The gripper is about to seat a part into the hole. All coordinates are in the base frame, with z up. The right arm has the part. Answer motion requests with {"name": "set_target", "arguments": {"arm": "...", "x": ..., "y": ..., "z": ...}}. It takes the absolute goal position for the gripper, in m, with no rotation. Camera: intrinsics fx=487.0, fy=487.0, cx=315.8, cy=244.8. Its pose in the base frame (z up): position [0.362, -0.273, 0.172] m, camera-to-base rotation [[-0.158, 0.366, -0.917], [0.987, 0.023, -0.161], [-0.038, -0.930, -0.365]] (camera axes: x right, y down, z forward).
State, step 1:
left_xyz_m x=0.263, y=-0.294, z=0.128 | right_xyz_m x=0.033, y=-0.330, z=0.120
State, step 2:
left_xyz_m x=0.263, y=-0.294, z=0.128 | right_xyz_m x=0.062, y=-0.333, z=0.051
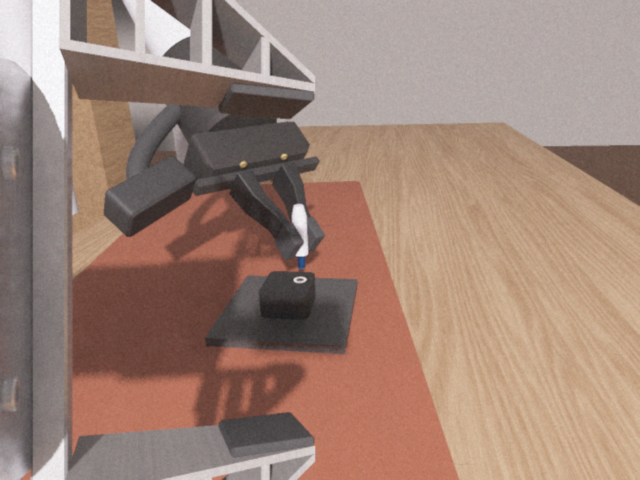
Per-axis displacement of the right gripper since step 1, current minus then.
x=0.029, y=-0.003, z=-0.069

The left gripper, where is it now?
x=0.263, y=-0.294, z=0.128
